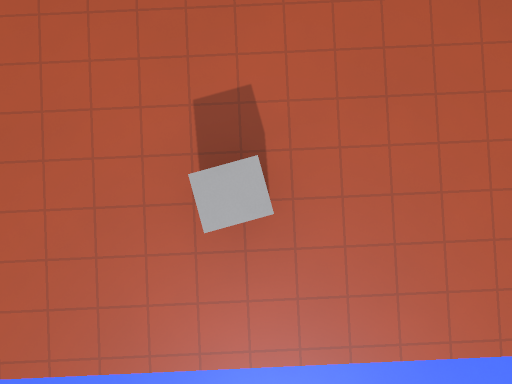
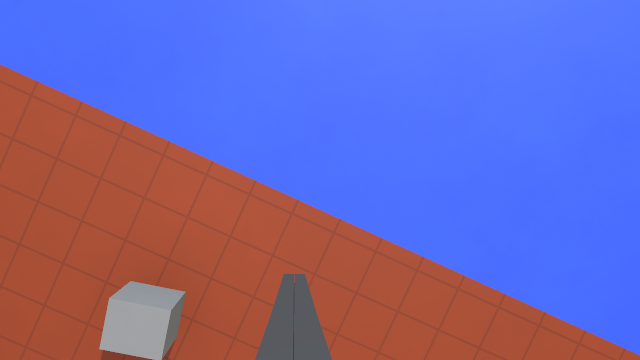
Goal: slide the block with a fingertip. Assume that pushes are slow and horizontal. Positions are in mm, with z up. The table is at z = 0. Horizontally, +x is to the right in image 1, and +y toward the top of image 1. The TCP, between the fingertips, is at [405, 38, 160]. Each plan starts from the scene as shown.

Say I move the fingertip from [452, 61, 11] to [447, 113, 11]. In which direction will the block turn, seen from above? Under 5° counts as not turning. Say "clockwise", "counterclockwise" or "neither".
clockwise

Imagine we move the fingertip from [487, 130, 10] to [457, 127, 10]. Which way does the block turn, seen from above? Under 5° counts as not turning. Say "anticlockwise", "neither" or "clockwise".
anticlockwise
